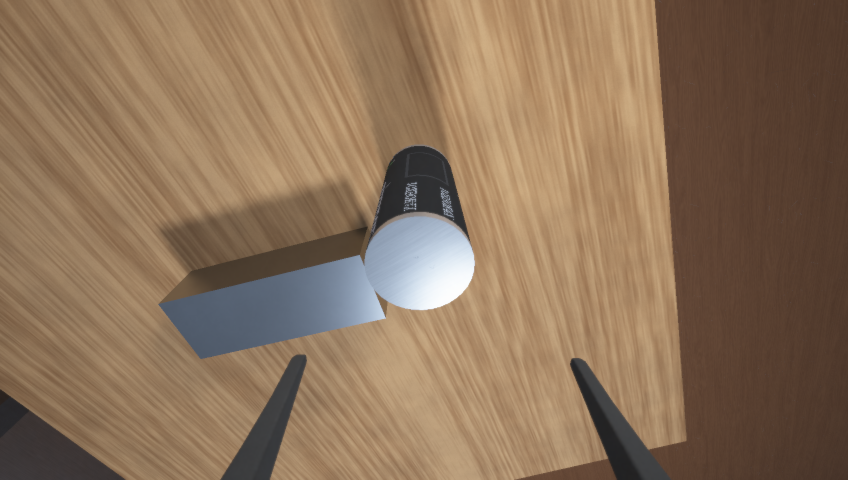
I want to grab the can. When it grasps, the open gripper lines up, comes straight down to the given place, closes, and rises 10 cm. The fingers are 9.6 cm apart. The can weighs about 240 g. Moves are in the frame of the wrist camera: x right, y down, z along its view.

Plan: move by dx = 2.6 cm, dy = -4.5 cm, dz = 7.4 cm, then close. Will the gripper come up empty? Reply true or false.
true
